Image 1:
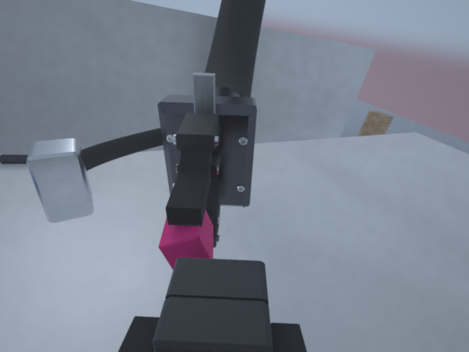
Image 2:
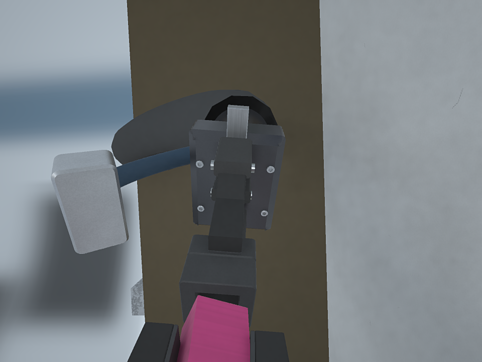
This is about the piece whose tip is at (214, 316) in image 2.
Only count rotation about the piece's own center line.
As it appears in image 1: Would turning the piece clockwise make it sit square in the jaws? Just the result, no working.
yes
